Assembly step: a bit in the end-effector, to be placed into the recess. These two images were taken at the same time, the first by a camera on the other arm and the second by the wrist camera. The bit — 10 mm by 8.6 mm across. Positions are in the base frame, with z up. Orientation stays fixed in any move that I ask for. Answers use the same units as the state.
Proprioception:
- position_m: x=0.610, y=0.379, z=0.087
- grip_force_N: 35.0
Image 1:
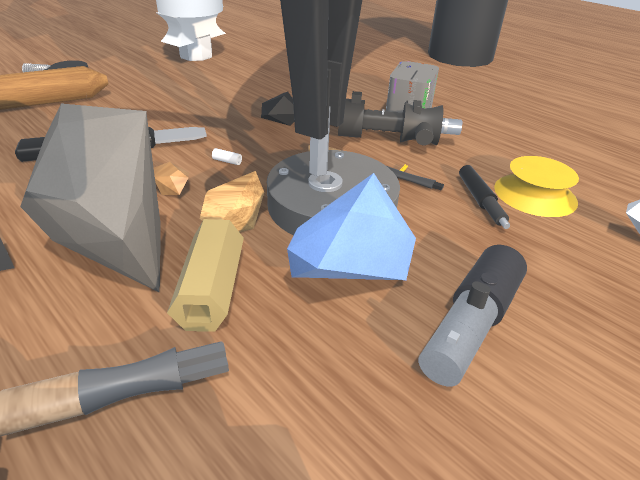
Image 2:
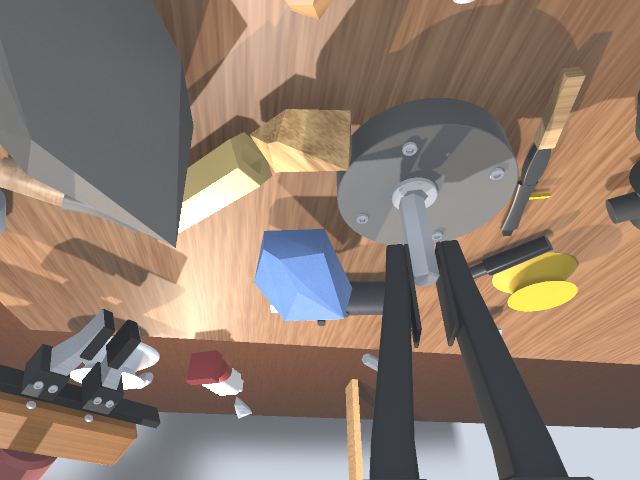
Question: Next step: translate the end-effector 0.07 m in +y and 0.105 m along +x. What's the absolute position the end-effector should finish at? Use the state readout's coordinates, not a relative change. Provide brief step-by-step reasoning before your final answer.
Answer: Now at x=0.610, y=0.379, z=0.087
Move by x=0.105, y=0.070, z=0.000
x: 0.610 + 0.105 = 0.715
y: 0.379 + 0.070 = 0.449
z: 0.087 + 0.000 = 0.087
=> x=0.715, y=0.449, z=0.087
